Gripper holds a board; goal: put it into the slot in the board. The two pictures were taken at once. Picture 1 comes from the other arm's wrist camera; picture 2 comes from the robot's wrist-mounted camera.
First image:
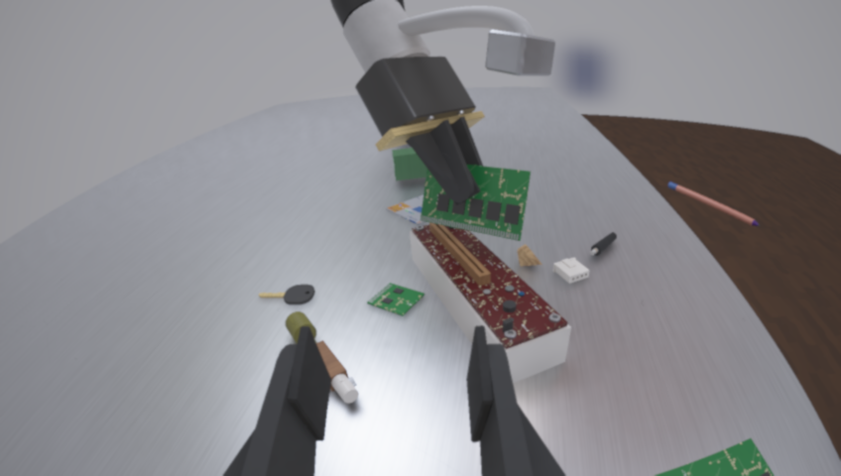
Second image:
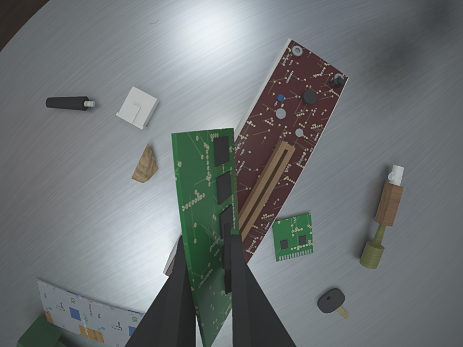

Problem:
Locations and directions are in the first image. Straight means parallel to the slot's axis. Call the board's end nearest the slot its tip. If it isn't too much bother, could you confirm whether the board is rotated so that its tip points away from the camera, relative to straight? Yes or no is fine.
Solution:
No
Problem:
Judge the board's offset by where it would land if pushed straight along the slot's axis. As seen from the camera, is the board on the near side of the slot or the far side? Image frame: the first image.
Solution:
far
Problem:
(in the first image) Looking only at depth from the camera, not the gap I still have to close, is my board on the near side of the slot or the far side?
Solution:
It's on the far side.
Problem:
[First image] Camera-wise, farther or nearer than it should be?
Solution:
Farther
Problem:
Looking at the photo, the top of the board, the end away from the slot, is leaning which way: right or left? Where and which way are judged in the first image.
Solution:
right
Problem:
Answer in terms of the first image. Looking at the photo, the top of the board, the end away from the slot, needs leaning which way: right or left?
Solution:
left
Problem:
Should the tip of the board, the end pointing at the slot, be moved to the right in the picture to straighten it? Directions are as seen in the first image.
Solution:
Yes
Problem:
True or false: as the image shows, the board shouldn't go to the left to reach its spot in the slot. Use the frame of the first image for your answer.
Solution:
False
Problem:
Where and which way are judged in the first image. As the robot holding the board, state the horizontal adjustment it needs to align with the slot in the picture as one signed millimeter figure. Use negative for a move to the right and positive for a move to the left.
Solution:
+7.7 mm
